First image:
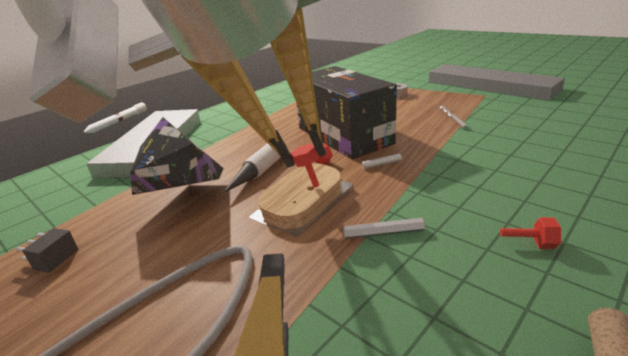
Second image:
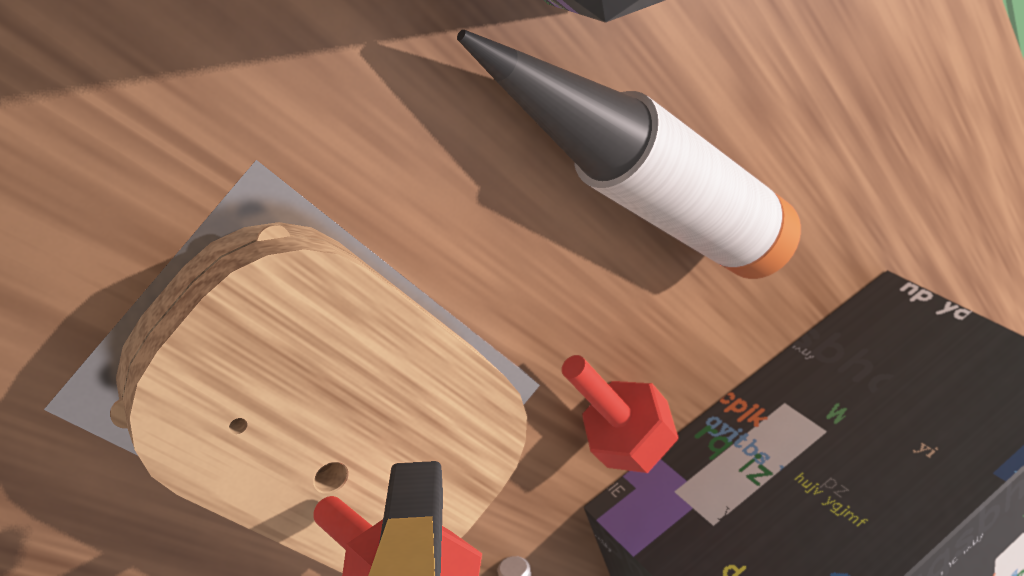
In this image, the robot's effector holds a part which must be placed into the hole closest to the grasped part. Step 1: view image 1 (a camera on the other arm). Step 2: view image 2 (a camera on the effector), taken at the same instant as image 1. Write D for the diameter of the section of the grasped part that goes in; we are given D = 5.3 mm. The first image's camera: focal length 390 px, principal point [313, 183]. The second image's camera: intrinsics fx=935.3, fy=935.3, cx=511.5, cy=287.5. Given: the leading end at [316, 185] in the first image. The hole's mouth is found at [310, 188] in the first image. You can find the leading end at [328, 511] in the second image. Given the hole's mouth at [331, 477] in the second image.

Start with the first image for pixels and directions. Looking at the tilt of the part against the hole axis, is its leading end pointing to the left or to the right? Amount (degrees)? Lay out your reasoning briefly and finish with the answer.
Leading end at [316, 185]
30 mm back along its center line: [303, 151]
If it were straight, that would be at [310, 151]
The difference has a component of 7.6 px to the left
At about 1.39 px/mm, that's 7.6 / 1.39 = 5.5 mm
Its back end leans asin(5.5 / 30) = 11° that way, so its leading end points to the right
=> 11° right
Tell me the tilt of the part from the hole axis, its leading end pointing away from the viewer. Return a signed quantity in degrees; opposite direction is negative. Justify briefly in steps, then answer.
If it were straight, the part would be seen about 56° from end-on
It's seen about 63° from end-on
Its back end leans 63 - 56 = 7° away from the viewer, so its leading end points toward the viewer
=> -7
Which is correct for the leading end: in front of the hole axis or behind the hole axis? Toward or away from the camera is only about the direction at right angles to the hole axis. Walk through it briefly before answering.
The first image: leading end at [316, 185], hole at [310, 188]
The second image: leading end at [328, 511], hole at [331, 477]
Let g be the gap along the axis, d the offset away from the first image's camera, and s the offset to the right in the first image
s ≈ 4.5 mm
In the first image it looks 1.3 mm out along the axis: 0.83 g + 0.56 d - 0.01 s = 1.3
In the second image it looks -3.2 mm across the axis (right is positive): 0.91 d - 0.42 s = -3.2
Solving: g = 2.6 mm, d = -1.4 mm
=> In front
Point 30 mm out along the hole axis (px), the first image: [304, 154]
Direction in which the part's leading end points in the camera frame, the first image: [0.33, 0.83, 0.45]
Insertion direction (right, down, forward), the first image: [0.14, 0.82, 0.55]
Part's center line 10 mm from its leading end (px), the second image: [356, 535]
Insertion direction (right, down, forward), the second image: [-0.49, -0.37, 0.79]
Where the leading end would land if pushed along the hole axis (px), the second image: [323, 502]
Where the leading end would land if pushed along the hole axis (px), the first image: [316, 188]
